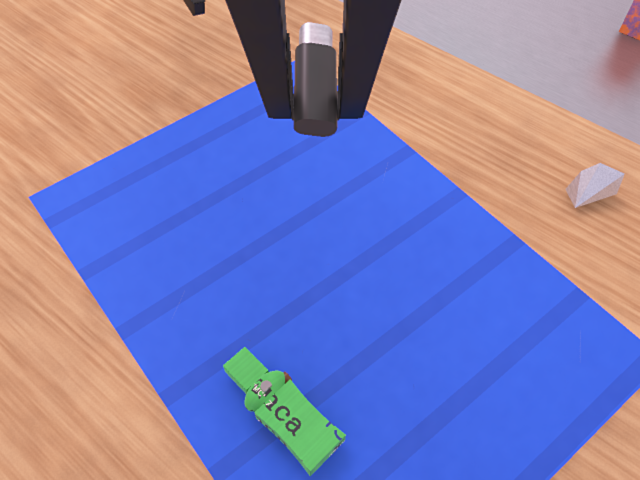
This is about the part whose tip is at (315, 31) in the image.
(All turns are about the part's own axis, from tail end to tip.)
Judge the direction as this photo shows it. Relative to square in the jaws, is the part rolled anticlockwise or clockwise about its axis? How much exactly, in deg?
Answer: 12° clockwise
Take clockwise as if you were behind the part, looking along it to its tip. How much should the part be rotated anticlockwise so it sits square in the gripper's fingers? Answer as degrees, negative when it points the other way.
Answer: 12
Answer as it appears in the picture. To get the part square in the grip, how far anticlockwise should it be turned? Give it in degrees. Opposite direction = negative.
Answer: 12
